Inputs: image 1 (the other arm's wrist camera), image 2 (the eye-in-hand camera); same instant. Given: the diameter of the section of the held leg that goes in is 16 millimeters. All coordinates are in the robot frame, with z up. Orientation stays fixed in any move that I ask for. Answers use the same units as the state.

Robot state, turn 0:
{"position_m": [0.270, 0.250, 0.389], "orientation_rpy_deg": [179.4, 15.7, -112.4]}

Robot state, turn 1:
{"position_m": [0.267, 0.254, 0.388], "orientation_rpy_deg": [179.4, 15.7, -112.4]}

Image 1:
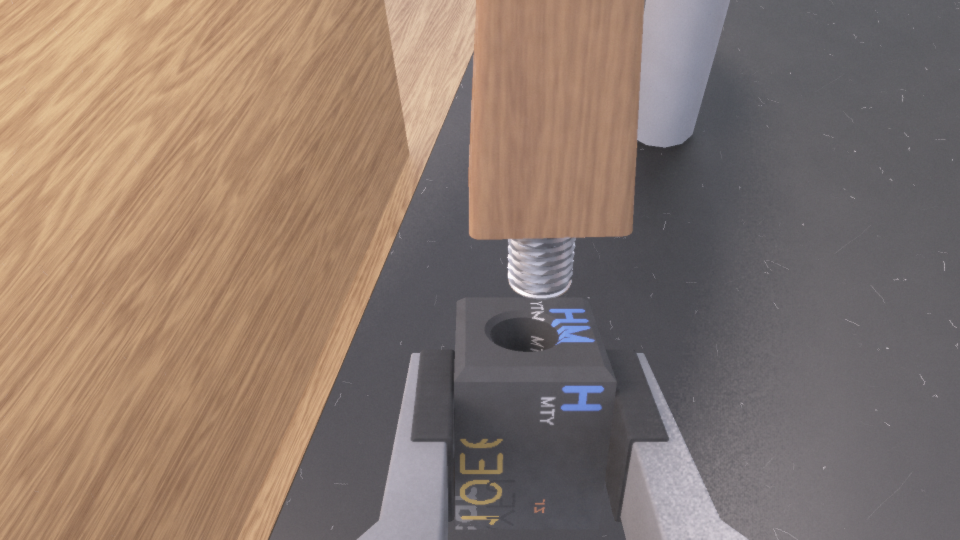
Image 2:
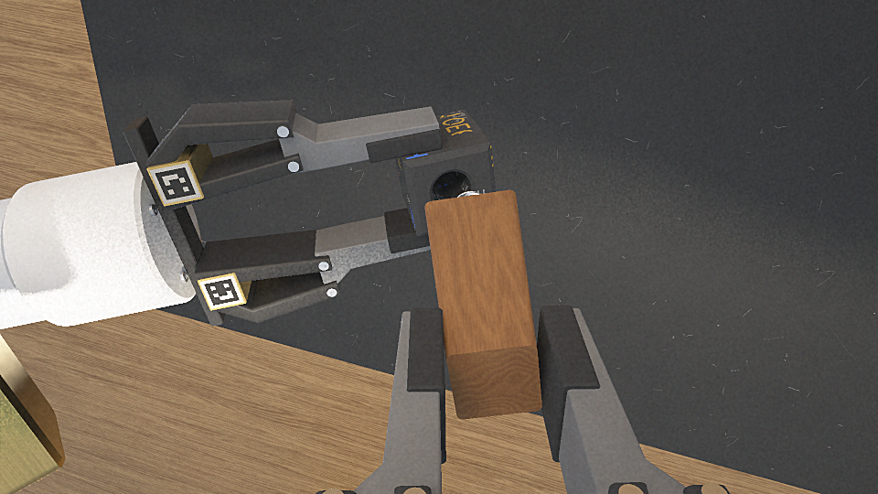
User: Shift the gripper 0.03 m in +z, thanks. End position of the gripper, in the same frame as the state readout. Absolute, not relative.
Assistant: [0.267, 0.254, 0.418]

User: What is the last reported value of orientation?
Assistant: [179.4, 15.7, -112.4]
